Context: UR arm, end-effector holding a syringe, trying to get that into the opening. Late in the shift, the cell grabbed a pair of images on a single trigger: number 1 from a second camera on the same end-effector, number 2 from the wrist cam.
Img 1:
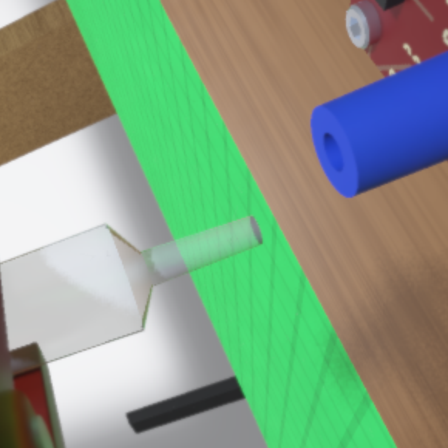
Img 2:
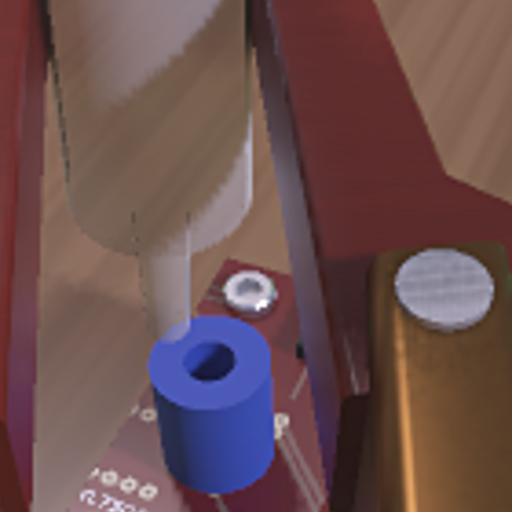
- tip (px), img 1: [256, 230]
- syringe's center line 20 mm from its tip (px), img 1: [106, 283]
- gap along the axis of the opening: 12.4 mm
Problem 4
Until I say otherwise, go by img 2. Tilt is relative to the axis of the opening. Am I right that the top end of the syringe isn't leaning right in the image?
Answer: No
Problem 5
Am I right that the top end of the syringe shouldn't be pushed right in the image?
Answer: Yes
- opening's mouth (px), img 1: [333, 152]
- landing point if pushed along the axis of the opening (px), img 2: [179, 404]
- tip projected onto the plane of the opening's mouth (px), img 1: [356, 191]
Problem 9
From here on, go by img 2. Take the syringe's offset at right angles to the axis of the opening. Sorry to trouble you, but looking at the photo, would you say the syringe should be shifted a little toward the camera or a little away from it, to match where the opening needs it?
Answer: away
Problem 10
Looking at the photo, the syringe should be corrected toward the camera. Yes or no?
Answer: No
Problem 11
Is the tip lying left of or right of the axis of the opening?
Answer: left
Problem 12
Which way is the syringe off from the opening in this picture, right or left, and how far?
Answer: Left, 3.6 mm
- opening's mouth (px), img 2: [209, 361]
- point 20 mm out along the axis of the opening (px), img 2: [194, 224]
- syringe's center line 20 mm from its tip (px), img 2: [157, 168]
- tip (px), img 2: [168, 325]
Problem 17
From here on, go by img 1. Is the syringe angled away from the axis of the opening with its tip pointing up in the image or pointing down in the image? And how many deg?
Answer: 2° down
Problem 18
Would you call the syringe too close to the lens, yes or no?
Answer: Yes
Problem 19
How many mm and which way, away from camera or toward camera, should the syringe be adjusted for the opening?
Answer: 2.6 mm away from the camera.
